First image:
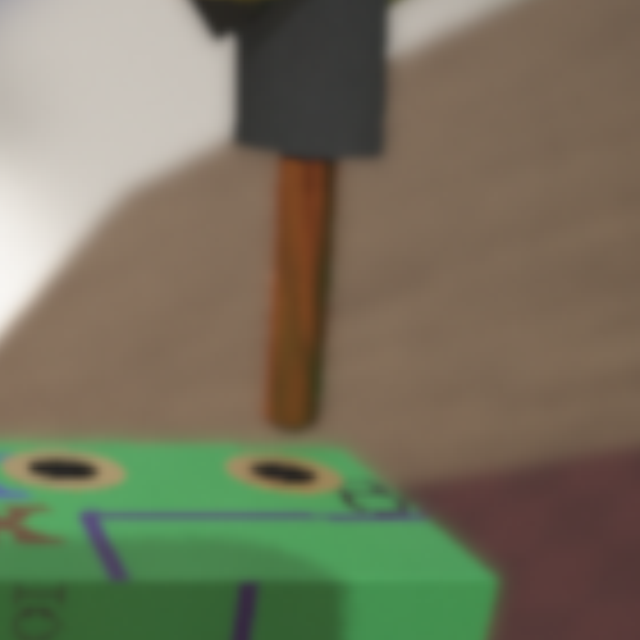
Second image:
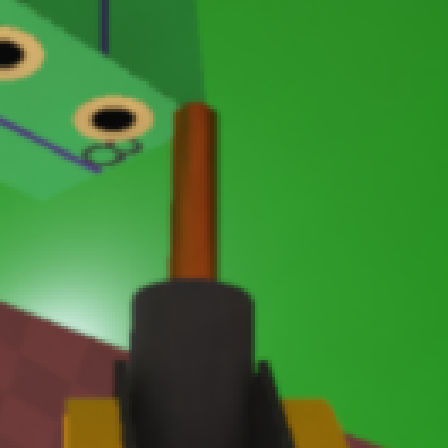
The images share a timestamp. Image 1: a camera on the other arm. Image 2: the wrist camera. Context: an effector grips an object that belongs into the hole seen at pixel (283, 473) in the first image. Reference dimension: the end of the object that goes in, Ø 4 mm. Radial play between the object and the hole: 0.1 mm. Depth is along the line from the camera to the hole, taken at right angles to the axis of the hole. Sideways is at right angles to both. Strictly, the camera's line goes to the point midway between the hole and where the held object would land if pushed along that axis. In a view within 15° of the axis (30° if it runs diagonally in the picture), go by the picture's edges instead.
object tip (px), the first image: x=290, y=426
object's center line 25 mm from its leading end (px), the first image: x=311, y=35
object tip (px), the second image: x=195, y=110
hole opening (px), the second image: x=113, y=119
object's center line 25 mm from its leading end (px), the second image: x=190, y=388
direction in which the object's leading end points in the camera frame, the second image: [0.07, -0.93, 0.36]
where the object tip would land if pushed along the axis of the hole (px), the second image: x=195, y=101
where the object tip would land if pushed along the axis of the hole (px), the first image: x=288, y=439
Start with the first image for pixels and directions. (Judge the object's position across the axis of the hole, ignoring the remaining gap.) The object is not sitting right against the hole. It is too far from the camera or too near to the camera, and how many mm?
Too far from the camera, by 8 mm.
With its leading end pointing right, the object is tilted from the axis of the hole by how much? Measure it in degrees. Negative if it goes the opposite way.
1
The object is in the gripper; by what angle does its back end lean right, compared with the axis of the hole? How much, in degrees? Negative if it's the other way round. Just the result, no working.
-1
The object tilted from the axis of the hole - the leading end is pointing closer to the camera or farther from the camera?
farther
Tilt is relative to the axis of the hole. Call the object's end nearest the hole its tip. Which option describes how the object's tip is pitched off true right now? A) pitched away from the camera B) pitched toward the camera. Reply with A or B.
A
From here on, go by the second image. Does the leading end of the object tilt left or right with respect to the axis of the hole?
right
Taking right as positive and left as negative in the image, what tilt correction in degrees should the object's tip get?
-4°
